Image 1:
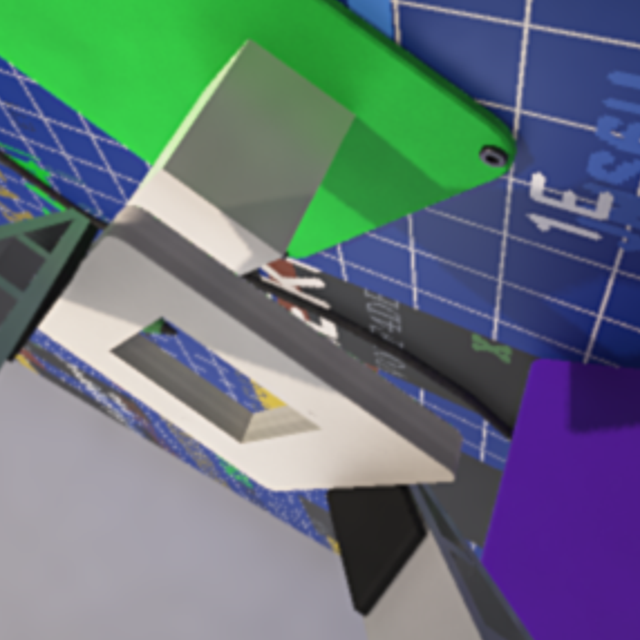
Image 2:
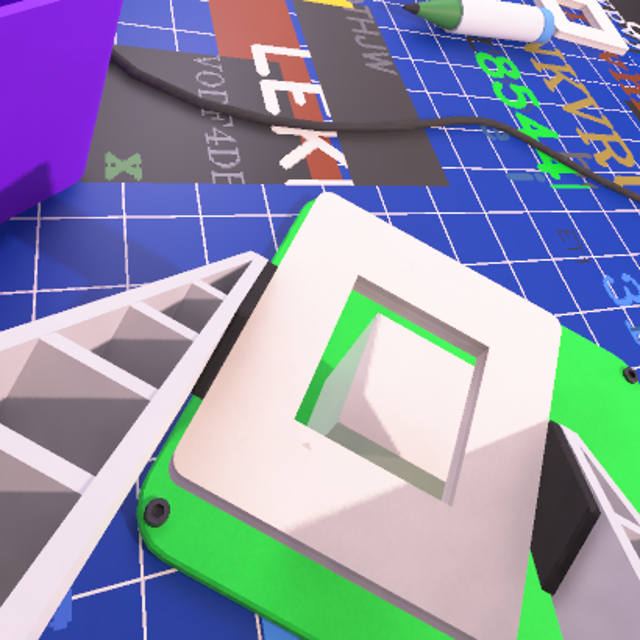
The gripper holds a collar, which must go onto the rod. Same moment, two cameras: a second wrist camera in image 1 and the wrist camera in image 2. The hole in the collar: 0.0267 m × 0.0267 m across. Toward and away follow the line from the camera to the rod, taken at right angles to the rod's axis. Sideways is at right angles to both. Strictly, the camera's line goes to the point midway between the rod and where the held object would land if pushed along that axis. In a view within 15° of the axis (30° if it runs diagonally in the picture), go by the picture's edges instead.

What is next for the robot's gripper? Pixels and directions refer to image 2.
Tilt the collar's back end 6° to the far side, pivoting on its leading end. Shift the collar 3.6 mm right and 18.1 mm to the far side. Then slide it straight on.
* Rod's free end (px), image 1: (198, 228)
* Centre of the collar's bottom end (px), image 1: (220, 354)
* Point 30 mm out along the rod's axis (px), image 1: (108, 378)
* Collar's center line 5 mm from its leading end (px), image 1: (206, 385)
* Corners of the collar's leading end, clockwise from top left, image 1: (131, 198), (472, 438), (281, 461), (45, 296)
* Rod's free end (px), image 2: (414, 393)
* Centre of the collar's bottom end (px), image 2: (389, 391)
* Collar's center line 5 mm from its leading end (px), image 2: (400, 380)
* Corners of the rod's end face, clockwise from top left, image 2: (378, 312), (480, 370), (457, 488), (337, 421)
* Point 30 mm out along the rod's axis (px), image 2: (486, 320)
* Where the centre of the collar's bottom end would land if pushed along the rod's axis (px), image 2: (345, 438)
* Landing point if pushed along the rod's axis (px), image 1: (277, 245)
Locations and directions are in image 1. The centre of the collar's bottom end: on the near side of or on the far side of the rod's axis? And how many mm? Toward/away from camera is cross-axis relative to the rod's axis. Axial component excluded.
Near side, 12.6 mm
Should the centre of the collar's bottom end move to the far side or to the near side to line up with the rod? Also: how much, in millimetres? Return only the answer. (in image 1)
Far side, 12.6 mm
